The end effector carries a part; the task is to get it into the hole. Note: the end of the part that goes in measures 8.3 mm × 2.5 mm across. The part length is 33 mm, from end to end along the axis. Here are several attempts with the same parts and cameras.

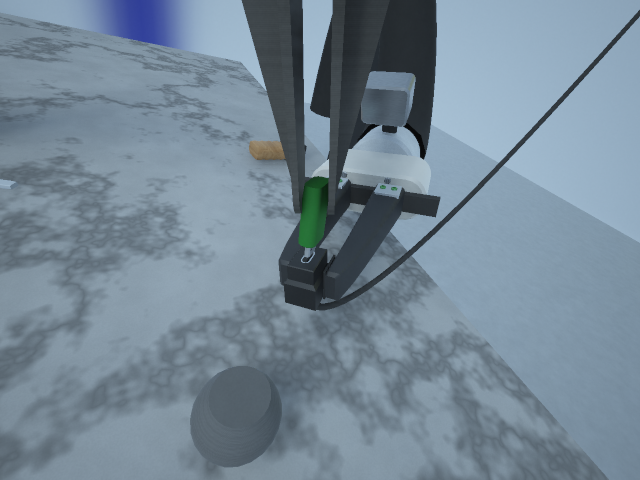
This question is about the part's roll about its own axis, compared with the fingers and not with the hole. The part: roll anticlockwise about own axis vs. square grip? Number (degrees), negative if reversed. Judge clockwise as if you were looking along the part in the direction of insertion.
-19.1
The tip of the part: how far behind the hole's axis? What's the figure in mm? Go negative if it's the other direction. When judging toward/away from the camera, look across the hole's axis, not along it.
-3
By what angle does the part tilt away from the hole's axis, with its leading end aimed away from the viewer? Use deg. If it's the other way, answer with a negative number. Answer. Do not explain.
-0.8
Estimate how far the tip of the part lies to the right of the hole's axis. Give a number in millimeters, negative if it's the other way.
1
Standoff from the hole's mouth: 5 mm

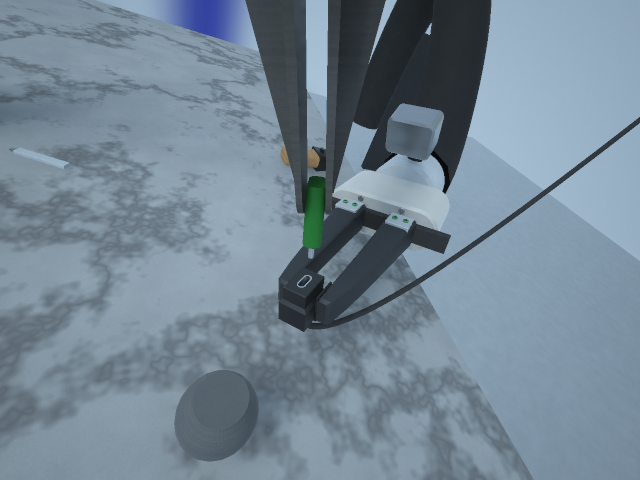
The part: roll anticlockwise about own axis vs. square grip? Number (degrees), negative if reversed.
0.2
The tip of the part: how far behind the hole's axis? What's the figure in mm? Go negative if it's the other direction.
-5
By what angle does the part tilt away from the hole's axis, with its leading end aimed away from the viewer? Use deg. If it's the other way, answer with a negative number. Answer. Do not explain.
-3.1
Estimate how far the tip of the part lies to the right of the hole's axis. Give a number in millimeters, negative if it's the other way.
2
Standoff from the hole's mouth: 21 mm

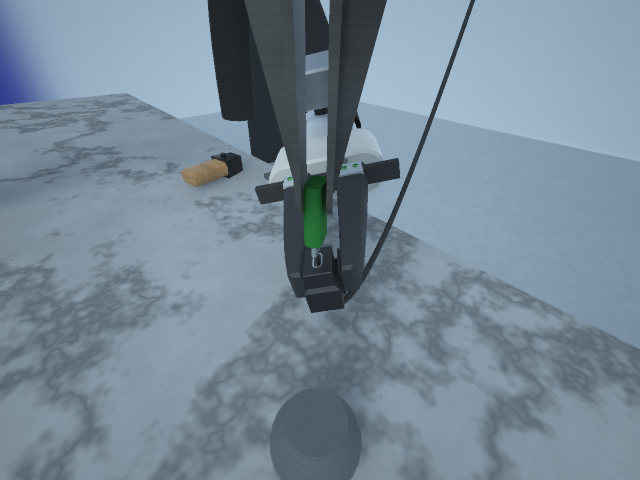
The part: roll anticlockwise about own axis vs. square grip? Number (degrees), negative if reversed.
-10.6
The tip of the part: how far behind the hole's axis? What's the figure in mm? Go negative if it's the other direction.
1
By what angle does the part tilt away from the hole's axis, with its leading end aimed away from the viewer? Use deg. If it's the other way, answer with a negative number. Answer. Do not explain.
-1.0
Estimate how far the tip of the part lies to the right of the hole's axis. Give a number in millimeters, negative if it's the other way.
0
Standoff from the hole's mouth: 3 mm

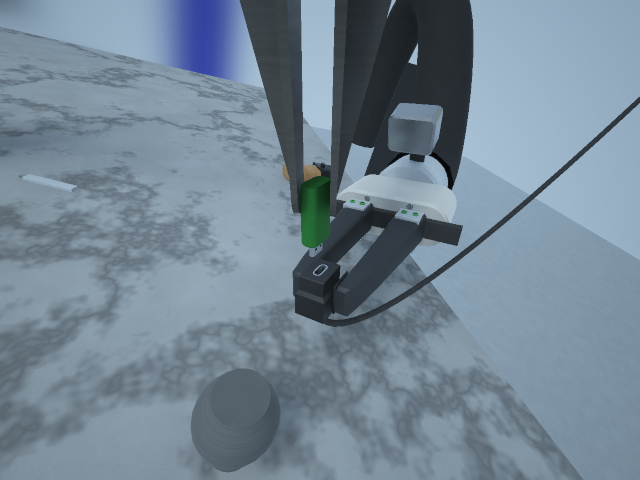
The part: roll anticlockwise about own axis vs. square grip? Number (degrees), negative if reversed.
-30.3
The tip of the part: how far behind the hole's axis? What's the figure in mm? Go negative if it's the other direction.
-5
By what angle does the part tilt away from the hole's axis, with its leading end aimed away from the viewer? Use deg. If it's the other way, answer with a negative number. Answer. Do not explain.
4.9
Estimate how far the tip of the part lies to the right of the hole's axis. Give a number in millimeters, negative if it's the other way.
-2
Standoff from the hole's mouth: 12 mm

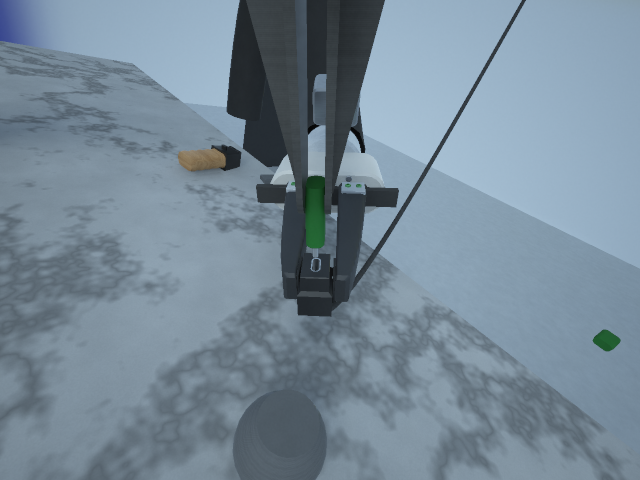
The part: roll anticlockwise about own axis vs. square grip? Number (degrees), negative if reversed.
0.0
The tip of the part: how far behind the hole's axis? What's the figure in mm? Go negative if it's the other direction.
0
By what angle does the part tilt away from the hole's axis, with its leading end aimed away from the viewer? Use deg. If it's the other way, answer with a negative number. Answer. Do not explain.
0.0
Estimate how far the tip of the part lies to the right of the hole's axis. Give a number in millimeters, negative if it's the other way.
0
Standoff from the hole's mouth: 7 mm

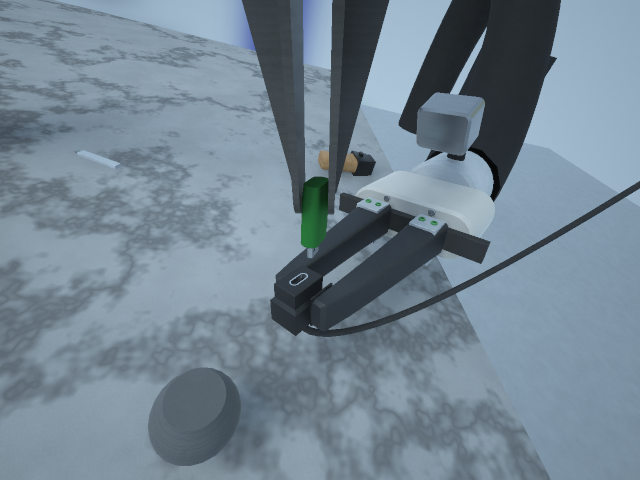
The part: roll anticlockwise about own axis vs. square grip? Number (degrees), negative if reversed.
-19.7
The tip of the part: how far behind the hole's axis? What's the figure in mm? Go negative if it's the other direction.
4
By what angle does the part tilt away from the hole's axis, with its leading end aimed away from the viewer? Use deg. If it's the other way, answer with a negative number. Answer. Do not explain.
-1.3
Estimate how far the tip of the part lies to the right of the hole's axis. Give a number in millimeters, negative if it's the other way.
6
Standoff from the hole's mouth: 11 mm
